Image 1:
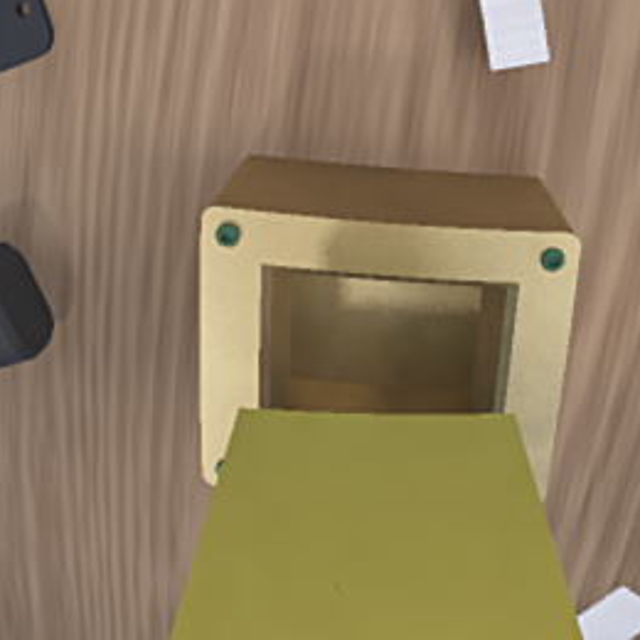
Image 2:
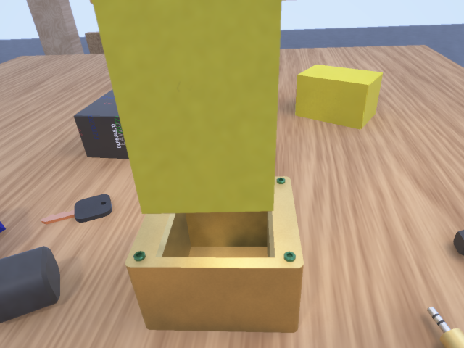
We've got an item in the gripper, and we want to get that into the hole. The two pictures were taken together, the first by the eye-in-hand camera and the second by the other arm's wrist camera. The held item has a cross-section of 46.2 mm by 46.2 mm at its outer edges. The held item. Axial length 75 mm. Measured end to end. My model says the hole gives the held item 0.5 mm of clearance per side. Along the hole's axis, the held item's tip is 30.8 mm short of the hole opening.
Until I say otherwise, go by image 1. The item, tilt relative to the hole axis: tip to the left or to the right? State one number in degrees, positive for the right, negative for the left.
-1
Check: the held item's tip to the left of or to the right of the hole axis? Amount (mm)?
0.3 mm left
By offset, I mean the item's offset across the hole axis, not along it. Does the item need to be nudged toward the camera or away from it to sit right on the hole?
Toward it
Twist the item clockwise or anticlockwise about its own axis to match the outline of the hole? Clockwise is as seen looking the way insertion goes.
clockwise
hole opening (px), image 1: [382, 386]
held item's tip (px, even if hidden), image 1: [376, 516]
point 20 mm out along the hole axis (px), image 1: [381, 436]
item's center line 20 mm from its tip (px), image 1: [377, 586]
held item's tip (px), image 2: [211, 177]
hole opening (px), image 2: [219, 218]
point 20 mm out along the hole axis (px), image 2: [216, 184]
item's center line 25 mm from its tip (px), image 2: [207, 121]
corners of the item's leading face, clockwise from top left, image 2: [167, 152], [262, 150], [271, 211], [145, 214]
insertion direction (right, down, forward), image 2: [0.05, 0.84, 0.53]
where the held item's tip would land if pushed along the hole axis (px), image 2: [217, 233]
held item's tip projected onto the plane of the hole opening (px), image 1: [379, 430]
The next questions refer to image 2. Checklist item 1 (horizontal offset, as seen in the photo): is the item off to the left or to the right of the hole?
Left
